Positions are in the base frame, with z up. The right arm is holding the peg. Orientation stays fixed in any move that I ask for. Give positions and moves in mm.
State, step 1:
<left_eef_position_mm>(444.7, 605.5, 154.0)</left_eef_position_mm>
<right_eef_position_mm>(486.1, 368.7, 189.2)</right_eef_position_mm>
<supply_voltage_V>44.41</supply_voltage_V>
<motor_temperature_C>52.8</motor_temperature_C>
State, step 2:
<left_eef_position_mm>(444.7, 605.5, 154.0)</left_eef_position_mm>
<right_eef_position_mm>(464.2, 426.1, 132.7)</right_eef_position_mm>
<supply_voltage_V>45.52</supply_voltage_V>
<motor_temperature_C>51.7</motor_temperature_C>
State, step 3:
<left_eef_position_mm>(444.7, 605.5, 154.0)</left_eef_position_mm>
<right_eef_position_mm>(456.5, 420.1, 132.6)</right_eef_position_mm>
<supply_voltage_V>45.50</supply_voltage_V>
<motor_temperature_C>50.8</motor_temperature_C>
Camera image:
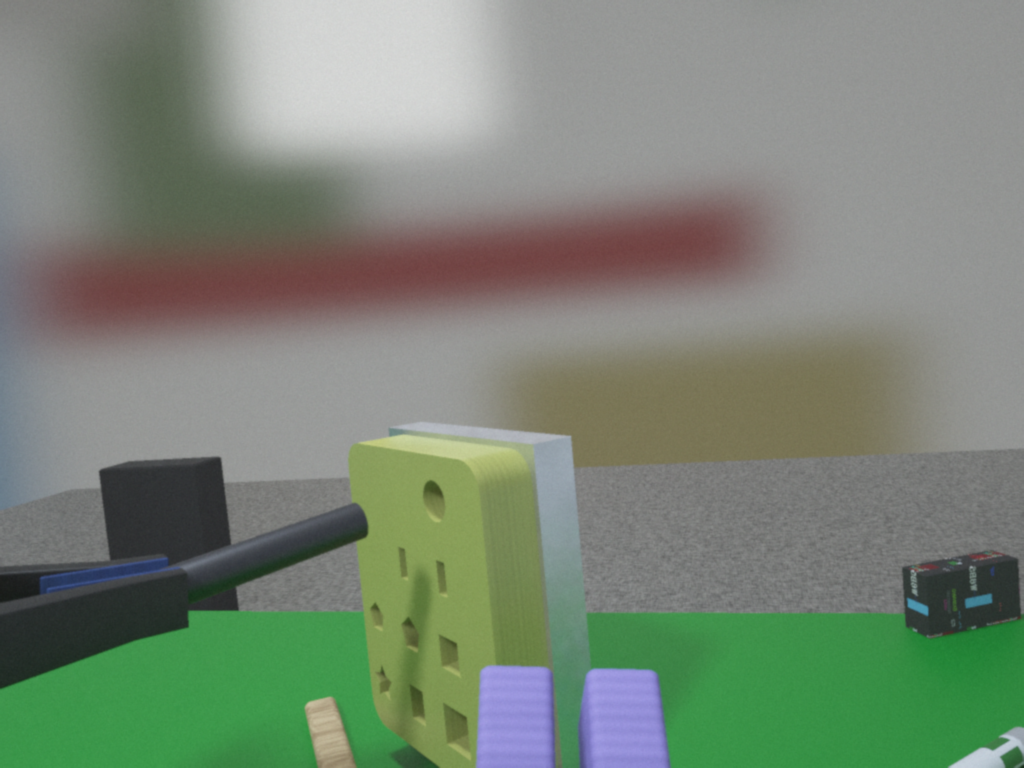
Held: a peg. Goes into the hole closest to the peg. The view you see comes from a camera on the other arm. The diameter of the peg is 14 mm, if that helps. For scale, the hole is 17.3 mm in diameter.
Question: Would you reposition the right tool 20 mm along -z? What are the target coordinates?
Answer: (456.5, 420.1, 112.6)
